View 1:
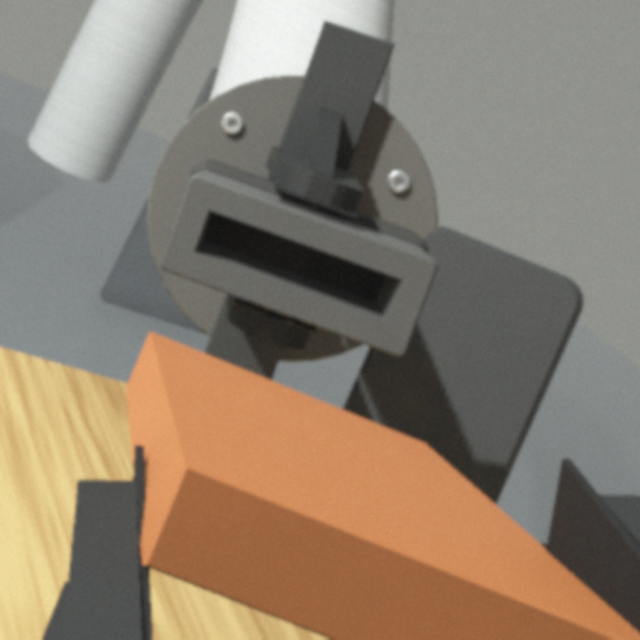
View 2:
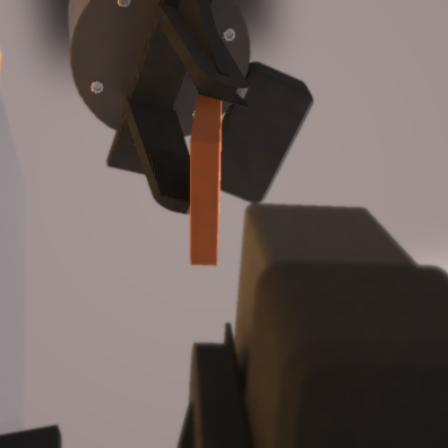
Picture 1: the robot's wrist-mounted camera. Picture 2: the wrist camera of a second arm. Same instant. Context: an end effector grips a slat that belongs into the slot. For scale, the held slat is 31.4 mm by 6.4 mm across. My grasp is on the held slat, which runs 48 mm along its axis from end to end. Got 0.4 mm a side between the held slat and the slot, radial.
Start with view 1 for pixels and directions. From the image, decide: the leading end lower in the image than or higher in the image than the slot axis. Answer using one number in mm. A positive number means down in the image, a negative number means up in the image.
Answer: 8.3
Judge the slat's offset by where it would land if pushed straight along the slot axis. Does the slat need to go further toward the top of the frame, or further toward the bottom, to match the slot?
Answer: Further toward the top
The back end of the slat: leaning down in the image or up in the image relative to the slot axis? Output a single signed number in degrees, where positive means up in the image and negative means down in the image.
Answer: 1.9
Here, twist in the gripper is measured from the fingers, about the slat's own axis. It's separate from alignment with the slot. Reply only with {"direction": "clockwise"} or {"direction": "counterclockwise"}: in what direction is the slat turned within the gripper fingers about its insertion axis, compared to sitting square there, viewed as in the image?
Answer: {"direction": "clockwise"}
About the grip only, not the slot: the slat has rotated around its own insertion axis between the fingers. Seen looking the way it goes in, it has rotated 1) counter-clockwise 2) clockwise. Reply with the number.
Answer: 2
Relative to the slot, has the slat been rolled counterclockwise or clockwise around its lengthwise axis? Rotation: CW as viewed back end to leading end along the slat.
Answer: Clockwise
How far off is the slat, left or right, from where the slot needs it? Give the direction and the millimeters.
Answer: 3.1 mm left
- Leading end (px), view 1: (276, 415)
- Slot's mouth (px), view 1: (296, 265)
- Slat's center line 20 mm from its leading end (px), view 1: (314, 472)
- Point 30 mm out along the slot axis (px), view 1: (300, 295)
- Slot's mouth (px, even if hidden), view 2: (291, 345)
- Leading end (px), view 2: (204, 206)
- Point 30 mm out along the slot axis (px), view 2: (260, 256)
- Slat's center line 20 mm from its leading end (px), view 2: (207, 170)
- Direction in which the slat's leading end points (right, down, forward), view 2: [-0.03, 0.41, -0.91]
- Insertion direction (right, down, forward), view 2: [0.07, 0.28, -0.96]
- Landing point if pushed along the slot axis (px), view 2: (228, 345)
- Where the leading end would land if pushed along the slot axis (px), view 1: (277, 317)
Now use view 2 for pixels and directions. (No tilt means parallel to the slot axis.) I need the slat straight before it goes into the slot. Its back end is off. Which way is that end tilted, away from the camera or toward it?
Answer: Toward the camera.
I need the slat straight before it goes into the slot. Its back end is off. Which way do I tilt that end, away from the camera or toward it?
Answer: Away from the camera.
